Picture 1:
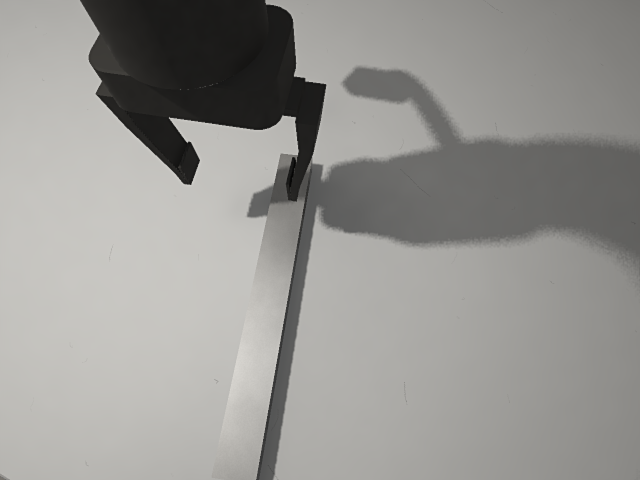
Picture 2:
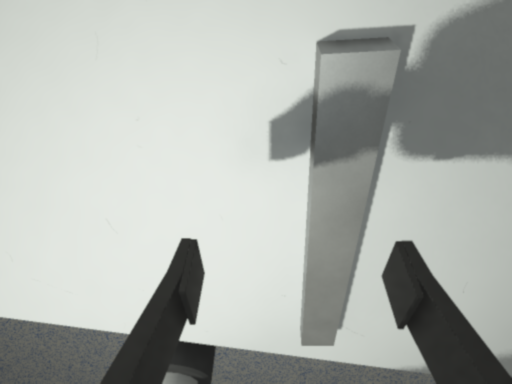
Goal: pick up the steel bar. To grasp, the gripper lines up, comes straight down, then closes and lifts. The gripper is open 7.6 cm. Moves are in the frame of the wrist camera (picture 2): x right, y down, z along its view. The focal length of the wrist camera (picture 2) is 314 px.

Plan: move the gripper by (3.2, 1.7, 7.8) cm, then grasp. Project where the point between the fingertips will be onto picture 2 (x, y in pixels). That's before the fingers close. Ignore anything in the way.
(328, 258)

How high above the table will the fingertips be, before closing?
1.9 cm

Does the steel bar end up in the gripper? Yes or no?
No

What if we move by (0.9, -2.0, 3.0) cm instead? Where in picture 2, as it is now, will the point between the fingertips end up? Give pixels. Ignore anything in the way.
(304, 205)

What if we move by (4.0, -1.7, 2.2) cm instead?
(372, 212)

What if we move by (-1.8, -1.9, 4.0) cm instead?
(251, 206)
